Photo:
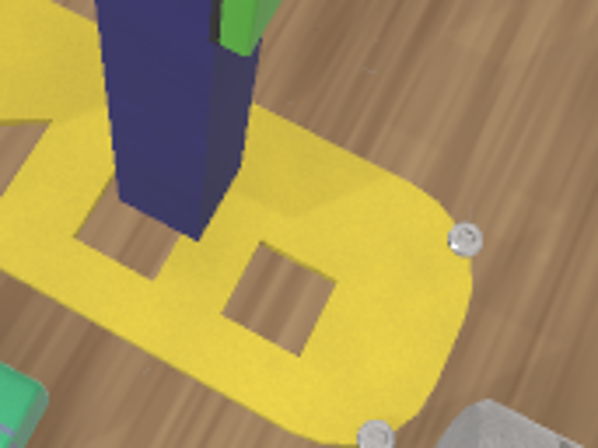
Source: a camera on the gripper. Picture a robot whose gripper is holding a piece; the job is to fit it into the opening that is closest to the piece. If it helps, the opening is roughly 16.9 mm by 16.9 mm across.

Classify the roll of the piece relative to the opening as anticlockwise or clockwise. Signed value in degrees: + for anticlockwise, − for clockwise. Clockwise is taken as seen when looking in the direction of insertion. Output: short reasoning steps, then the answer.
Across its tip, its midline runs from (144, 166) to (216, 204)
Matched to the opening, that would run from (144, 166) to (216, 204)
So it's rolled about 0°
So: 0

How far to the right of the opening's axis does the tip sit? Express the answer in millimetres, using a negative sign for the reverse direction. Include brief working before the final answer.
Tip at (180, 185), opening at (136, 219)
Gap along the axis ≈ 10.9 mm
Pushed straight in, it lands at (179, 205)
Its miss has a component of 43.8 px to the right
Scale that way ≈ 5.48 px/mm
Offset = 43.8 / 5.48 = 8.0 mm
So: 8.0

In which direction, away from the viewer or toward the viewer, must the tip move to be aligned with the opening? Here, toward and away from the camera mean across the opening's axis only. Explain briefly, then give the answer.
Tip at (180, 185), opening at (136, 219)
Gap along the axis ≈ 10.9 mm
Pushed straight in, it lands at (179, 205)
Its miss has a component of 13.1 px away from the viewer
Scale that way ≈ 5.24 px/mm
Offset = 13.1 / 5.24 = 2.5 mm
So: Toward

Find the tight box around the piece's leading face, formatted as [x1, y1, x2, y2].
[123, 133, 236, 238]

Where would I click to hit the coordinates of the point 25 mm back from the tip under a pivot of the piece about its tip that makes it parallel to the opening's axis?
(182, 129)
